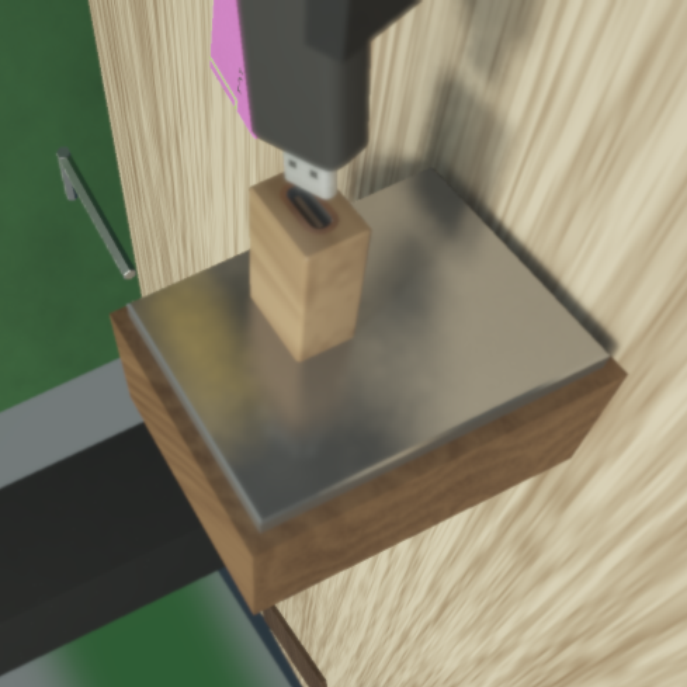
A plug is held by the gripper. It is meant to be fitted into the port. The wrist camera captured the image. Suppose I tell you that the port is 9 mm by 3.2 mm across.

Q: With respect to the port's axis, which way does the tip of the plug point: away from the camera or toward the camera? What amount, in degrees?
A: Toward, 1°
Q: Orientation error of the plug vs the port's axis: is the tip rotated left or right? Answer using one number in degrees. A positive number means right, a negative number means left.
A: 6
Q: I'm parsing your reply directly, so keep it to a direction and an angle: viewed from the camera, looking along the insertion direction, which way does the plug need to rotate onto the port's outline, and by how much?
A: clockwise 18°
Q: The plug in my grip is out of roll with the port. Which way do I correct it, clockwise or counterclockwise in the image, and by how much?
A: Clockwise, by 18°.
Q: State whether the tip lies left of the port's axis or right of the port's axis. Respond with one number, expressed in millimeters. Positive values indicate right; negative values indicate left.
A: 0.0
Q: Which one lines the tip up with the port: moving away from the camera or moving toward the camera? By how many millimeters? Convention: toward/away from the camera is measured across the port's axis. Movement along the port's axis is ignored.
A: 0.0 mm
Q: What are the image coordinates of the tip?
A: (310, 184)
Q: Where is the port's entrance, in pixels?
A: (308, 207)
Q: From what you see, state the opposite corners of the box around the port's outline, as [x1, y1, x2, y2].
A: [286, 185, 331, 229]
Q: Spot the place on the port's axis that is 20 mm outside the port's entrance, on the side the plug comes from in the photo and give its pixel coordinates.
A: (318, 68)
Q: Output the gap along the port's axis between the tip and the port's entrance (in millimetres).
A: 3.7 mm
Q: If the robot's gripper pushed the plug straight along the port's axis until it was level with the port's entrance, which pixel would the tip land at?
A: (309, 206)
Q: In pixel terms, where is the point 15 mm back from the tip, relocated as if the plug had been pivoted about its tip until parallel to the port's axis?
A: (318, 78)
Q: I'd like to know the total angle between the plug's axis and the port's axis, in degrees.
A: 6°
